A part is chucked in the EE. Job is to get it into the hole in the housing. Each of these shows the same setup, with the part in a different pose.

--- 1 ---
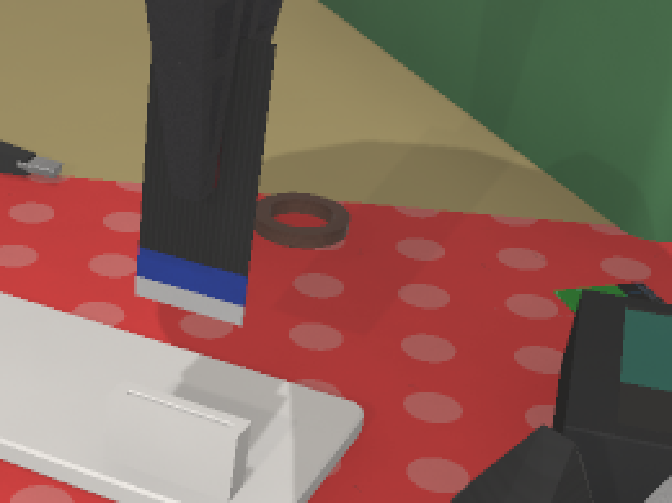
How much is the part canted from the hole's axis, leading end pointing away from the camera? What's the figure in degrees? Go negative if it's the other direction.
0.0

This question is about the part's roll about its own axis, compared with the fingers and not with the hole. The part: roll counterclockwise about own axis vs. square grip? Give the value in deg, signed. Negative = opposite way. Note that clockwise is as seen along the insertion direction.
0.0
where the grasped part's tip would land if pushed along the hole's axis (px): [178, 408]

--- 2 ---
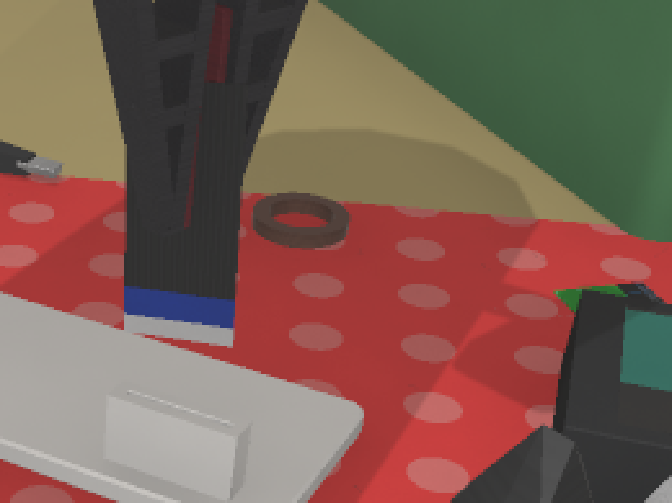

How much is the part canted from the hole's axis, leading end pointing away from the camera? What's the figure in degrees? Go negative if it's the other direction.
-1.3

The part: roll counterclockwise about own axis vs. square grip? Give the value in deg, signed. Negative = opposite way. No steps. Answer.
31.6
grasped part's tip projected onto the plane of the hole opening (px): [174, 380]

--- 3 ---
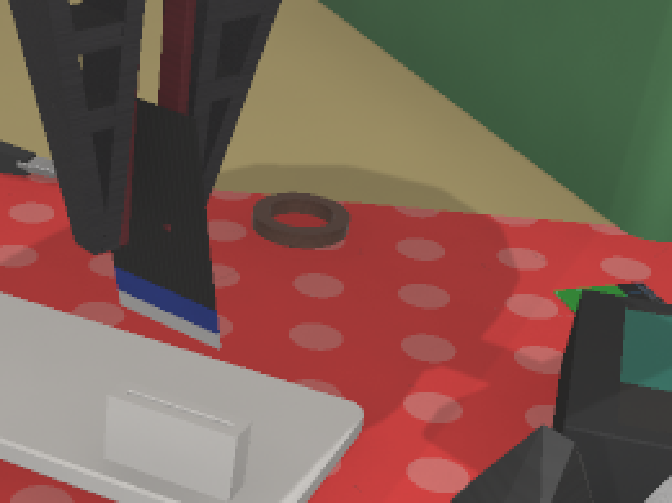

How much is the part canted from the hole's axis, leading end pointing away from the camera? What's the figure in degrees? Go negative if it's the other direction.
18.8

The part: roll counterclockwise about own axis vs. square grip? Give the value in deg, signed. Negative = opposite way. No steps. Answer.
16.5
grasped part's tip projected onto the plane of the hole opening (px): [161, 426]

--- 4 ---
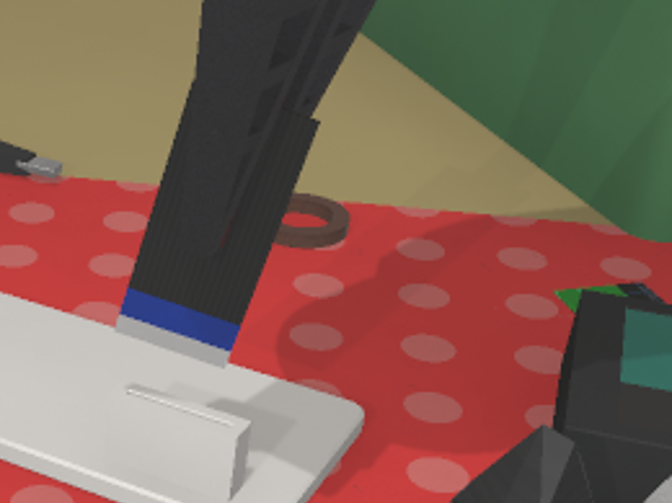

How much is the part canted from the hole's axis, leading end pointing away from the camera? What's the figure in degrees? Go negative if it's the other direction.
4.0

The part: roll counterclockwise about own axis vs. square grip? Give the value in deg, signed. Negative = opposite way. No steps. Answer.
21.2
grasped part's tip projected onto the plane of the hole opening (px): [163, 412]

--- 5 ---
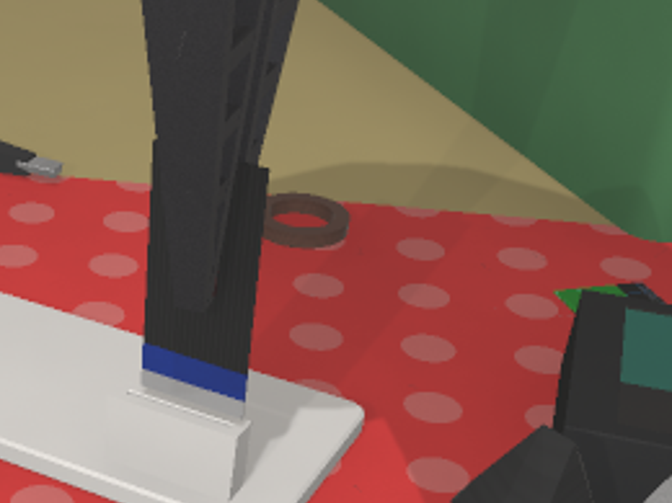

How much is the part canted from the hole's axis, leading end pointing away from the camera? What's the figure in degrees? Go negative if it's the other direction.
2.5

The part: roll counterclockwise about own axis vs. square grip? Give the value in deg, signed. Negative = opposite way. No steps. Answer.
-8.1
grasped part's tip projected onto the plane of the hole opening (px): [190, 410]

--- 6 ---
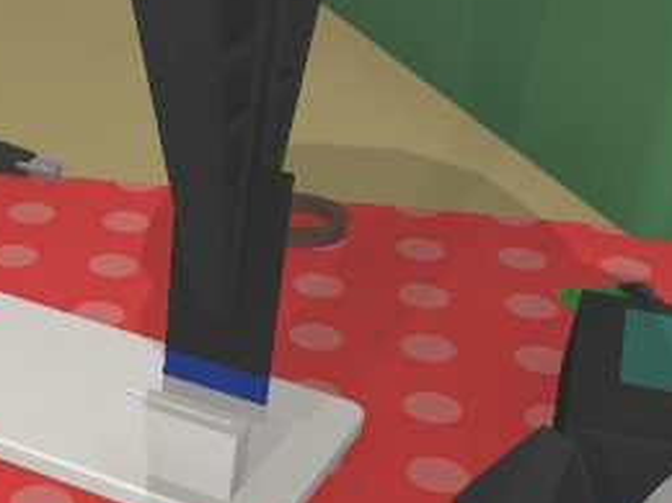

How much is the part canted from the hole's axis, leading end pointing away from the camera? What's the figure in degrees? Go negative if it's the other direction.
1.5

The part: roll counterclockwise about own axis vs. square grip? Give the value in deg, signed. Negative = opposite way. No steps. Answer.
0.0
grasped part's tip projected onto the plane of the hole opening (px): [212, 406]

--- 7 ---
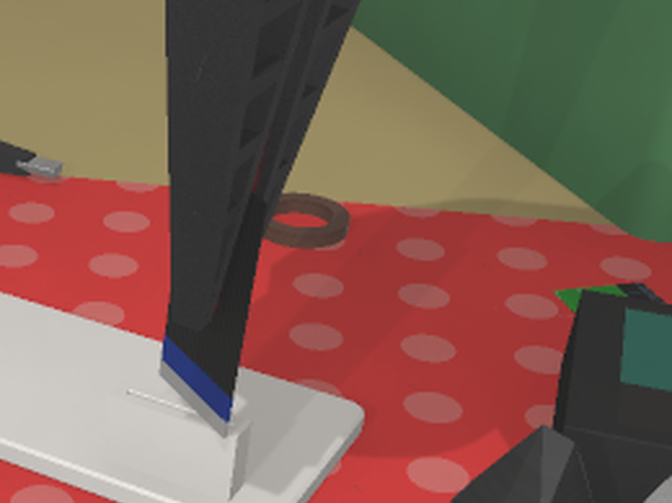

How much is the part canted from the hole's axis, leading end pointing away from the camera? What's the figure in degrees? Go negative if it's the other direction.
7.3

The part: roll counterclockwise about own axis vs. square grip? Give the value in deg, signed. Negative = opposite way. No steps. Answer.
-27.6
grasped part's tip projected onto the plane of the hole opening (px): [191, 412]

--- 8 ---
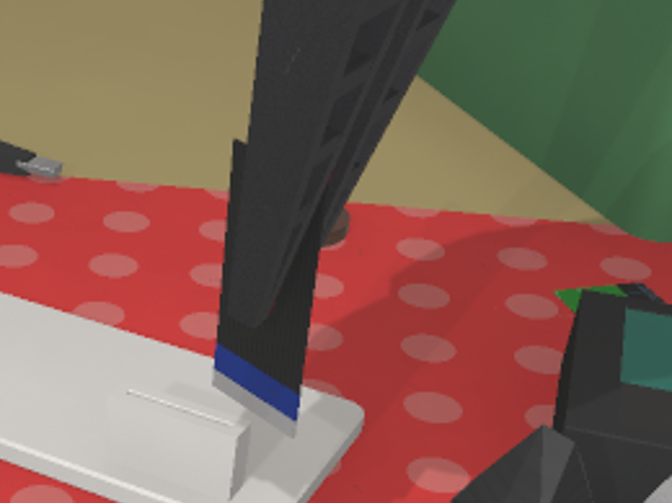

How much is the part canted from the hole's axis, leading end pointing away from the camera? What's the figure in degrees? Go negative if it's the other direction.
3.1

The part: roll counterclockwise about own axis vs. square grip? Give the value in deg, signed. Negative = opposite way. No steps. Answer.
-19.0
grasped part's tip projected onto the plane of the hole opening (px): [250, 428]
